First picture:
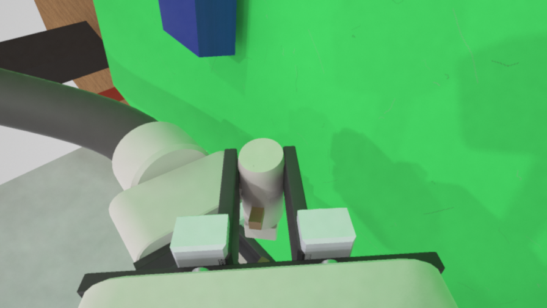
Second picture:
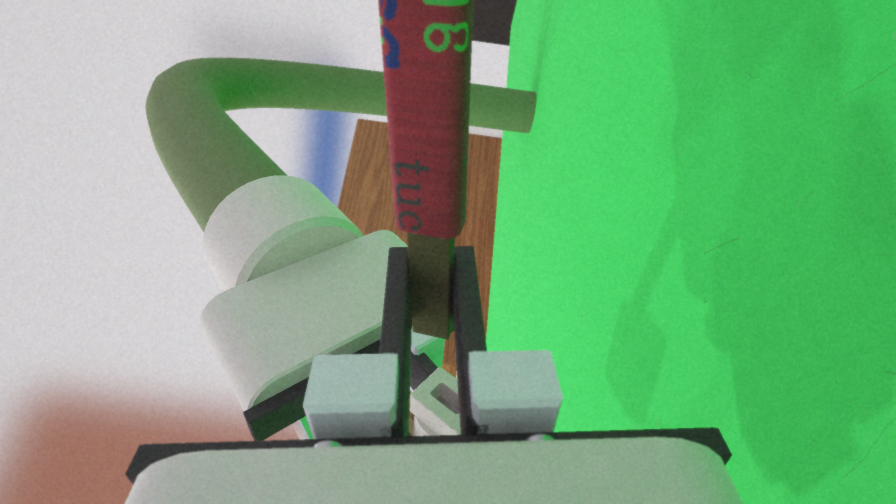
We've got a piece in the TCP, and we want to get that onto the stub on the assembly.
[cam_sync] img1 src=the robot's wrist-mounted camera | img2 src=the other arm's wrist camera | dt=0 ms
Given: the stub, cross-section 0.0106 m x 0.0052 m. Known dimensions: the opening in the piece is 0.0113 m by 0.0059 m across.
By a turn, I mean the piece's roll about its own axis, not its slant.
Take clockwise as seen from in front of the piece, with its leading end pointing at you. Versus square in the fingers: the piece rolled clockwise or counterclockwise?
counterclockwise

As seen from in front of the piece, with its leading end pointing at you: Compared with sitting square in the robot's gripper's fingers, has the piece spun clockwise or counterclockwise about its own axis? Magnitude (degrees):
counterclockwise, 12 deg

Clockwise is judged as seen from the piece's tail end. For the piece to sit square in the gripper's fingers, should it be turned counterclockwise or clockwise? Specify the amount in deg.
counterclockwise, 12 deg

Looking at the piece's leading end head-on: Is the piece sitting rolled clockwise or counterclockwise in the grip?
counterclockwise
